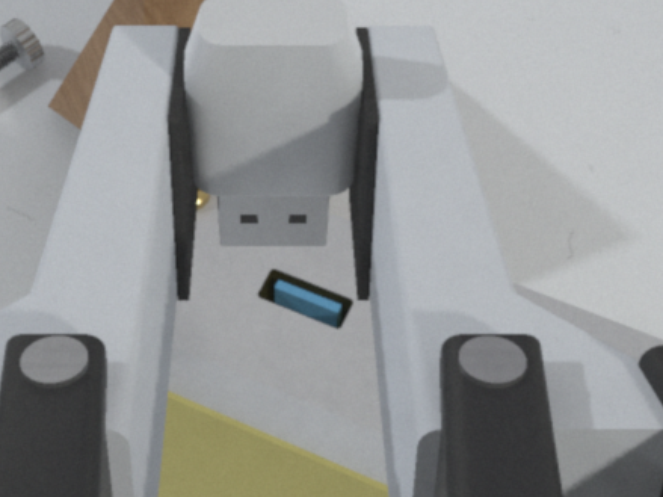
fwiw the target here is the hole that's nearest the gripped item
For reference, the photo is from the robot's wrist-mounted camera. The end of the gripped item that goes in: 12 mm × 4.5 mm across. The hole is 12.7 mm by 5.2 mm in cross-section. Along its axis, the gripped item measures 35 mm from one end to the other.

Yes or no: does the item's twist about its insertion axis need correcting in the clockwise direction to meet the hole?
Yes
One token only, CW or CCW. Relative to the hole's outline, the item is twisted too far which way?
CCW
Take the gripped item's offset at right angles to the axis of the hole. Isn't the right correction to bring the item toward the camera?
No
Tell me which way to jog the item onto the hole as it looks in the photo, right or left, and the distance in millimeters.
Right, 4 millimeters
